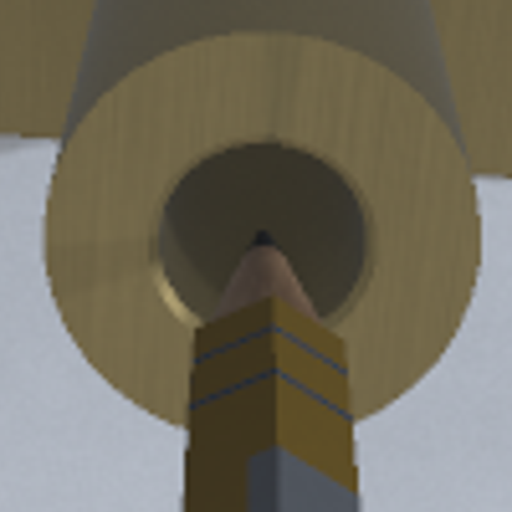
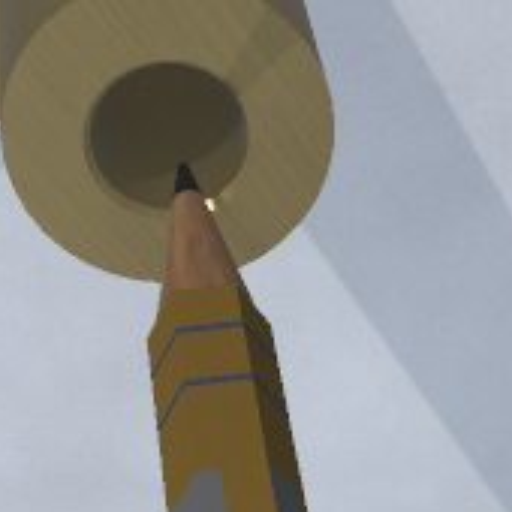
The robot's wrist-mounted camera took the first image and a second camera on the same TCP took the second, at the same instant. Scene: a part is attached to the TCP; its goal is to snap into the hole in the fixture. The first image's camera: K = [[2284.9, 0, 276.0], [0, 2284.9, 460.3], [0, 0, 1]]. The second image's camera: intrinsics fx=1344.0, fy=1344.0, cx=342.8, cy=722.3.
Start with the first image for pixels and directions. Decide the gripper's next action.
It's lined up and straight, so slide it straight in.
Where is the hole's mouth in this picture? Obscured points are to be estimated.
(262, 246)
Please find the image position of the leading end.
(263, 237)
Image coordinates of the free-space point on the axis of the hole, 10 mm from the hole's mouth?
(262, 309)
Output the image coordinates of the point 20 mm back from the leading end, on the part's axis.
(265, 374)
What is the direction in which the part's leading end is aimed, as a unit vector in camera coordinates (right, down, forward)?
[-0.01, -0.45, 0.89]
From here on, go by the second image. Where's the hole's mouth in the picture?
(171, 144)
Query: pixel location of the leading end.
(183, 167)
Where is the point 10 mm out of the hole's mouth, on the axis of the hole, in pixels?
(183, 220)
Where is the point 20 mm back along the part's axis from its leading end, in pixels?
(209, 332)
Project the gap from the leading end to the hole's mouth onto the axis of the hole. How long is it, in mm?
1.8 mm
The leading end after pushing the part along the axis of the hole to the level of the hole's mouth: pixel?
(181, 155)
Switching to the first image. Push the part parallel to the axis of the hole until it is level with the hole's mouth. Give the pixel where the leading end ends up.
(263, 226)
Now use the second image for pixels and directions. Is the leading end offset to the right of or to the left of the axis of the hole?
Right
